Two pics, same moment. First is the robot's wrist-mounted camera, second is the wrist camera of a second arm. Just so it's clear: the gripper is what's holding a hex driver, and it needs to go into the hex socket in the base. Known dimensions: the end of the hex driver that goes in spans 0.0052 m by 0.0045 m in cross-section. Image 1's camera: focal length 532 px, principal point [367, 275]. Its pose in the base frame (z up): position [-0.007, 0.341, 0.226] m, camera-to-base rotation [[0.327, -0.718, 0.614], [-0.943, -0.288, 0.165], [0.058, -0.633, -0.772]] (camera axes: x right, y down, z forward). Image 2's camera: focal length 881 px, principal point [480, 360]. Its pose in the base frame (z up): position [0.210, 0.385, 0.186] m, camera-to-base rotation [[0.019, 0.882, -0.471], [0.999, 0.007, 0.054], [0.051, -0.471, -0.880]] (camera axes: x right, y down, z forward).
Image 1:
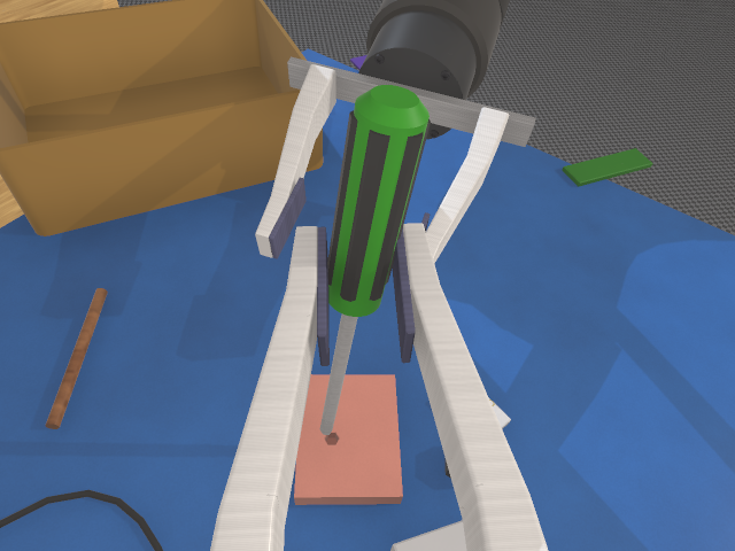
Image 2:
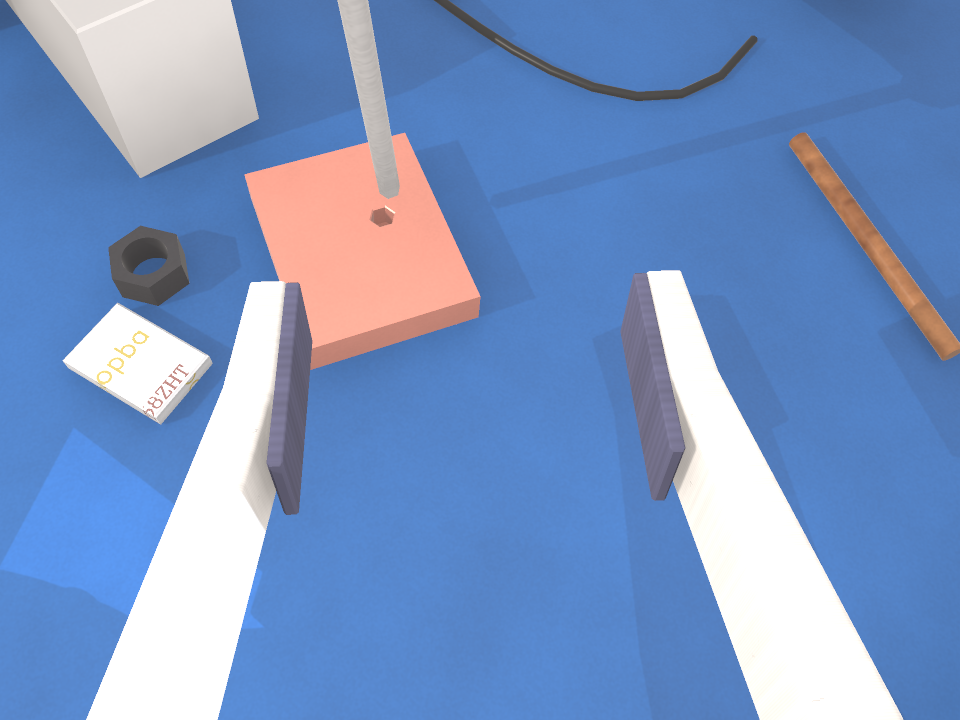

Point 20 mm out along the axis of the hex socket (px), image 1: [332, 417]
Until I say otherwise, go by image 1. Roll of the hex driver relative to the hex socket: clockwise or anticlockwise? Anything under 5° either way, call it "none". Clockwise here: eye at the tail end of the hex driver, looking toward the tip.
none
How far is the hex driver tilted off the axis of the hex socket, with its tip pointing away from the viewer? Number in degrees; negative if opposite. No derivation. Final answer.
-6.1
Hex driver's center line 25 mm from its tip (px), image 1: [333, 396]
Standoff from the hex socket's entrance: 8.8 mm
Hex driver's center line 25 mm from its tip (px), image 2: [377, 128]
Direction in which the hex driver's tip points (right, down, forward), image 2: [0.01, 0.35, 0.94]
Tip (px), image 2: [389, 190]
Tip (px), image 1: [326, 430]
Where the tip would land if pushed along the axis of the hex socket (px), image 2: [391, 213]
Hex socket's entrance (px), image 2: [382, 216]
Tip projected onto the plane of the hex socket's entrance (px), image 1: [326, 438]
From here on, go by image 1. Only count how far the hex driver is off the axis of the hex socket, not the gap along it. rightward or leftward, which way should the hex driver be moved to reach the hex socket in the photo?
rightward
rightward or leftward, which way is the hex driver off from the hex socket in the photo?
leftward
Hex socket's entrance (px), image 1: [331, 438]
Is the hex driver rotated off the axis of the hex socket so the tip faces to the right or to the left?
Left
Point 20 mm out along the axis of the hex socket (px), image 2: [378, 162]
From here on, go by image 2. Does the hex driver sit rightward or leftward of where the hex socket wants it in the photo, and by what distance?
Rightward, 2.2 mm
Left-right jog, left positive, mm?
2.2 mm
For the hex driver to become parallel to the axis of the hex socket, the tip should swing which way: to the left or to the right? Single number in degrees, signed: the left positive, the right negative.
4.1
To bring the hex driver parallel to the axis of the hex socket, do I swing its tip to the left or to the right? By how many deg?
4.1° left
